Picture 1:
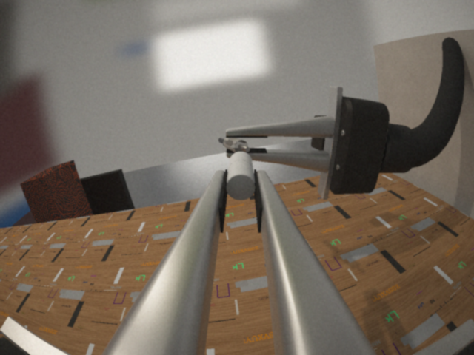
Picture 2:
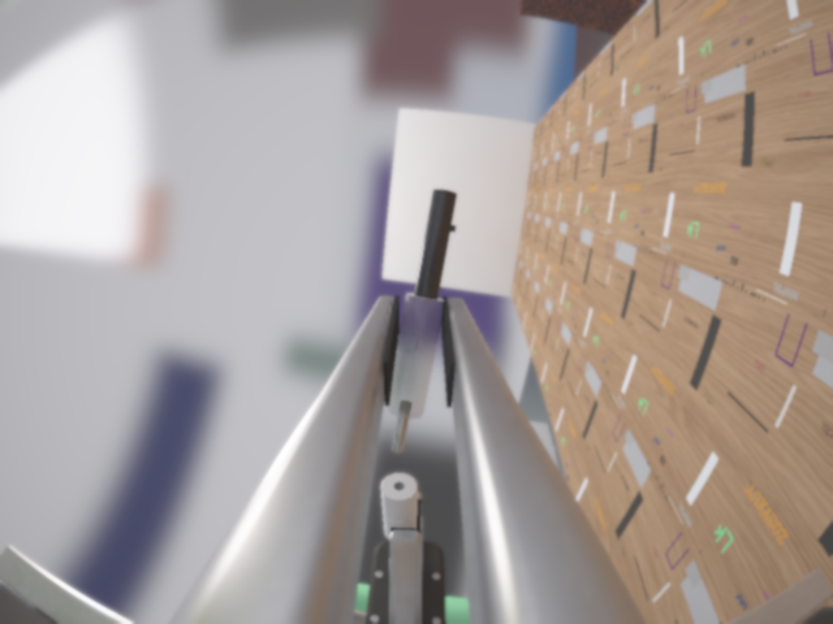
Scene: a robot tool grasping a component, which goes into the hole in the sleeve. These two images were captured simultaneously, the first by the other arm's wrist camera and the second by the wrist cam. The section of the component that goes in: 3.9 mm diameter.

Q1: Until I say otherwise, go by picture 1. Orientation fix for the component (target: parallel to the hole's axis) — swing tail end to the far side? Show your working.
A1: Tip at x=247, y=149
50 mm back along its center line: x=229, y=142
If it were straight, that would be at x=246, y=134
The difference has a component of 6.8 px to the far side
At about 0.99 px/mm, that's 6.8 / 0.99 = 6.9 mm
Its tail end leans asin(6.9 / 50) = 8° that way, so its tip points to the near side
Answer: No
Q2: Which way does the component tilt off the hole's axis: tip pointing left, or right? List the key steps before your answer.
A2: Tip at x=247, y=149
50 mm back along its center line: x=229, y=142
If it were straight, that would be at x=246, y=134
The difference has a component of 16.5 px left
At about 1.03 px/mm, that's 16.5 / 1.03 = 16.0 mm
Its tail end leans asin(16.0 / 50) = 19° that way, so its tip points right
Answer: Right
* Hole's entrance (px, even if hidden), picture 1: x=240, y=162
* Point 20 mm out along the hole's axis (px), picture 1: x=240, y=152
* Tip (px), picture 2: x=397, y=450
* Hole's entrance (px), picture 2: x=399, y=486
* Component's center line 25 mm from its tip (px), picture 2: x=410, y=382
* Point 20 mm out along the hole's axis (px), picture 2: x=398, y=452
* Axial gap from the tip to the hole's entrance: 26.8 mm
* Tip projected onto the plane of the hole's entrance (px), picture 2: x=398, y=496
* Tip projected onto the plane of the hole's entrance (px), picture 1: x=248, y=161
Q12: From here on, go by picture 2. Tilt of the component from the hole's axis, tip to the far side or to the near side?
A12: Near side
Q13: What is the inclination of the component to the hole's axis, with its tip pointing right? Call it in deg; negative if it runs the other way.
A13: -10
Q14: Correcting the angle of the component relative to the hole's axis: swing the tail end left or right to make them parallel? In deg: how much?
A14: Left, 10°
